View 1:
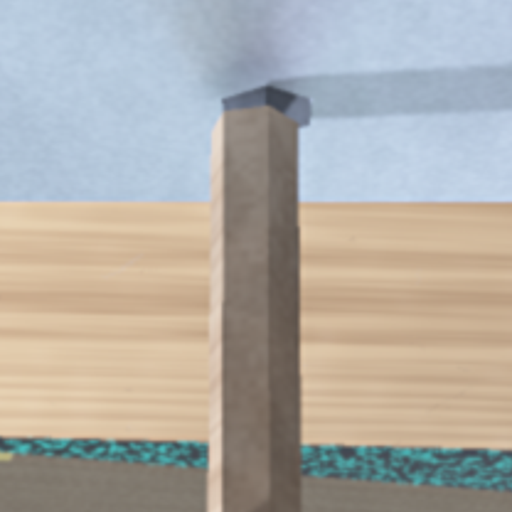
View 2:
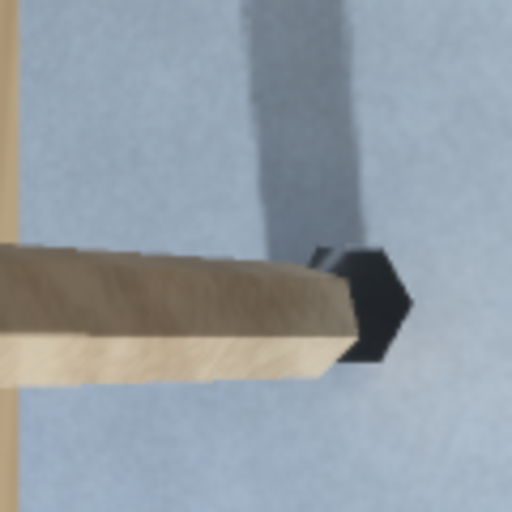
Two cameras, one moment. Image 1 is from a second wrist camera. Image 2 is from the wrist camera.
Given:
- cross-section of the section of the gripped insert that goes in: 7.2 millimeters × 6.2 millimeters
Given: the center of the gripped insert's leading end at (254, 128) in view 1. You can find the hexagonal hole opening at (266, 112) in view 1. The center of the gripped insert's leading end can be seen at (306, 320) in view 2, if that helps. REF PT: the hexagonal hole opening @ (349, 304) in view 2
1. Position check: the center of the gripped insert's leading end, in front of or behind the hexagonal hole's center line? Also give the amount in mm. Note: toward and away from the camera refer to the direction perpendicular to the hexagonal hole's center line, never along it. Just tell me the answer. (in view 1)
In front, 2 mm
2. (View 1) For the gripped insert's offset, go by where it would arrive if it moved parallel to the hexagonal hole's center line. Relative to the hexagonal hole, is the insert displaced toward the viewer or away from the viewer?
Toward the viewer
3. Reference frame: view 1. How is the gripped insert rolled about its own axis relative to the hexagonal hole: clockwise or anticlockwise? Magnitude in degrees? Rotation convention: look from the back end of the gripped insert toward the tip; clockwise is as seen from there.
Clockwise, 17°
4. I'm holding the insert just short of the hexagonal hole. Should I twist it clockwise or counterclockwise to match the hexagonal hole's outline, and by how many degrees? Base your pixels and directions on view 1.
Counterclockwise, 17 degrees.
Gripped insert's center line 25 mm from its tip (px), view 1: (254, 428)
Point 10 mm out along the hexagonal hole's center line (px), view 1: (267, 225)
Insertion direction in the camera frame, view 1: [0.00, -0.97, 0.23]
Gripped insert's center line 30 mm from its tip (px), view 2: (67, 315)
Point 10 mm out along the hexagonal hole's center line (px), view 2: (282, 301)
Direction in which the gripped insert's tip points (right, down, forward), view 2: [0.54, 0.00, 0.84]
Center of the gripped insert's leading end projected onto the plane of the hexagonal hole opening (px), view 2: (322, 320)
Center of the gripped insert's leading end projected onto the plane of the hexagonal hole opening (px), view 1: (254, 100)
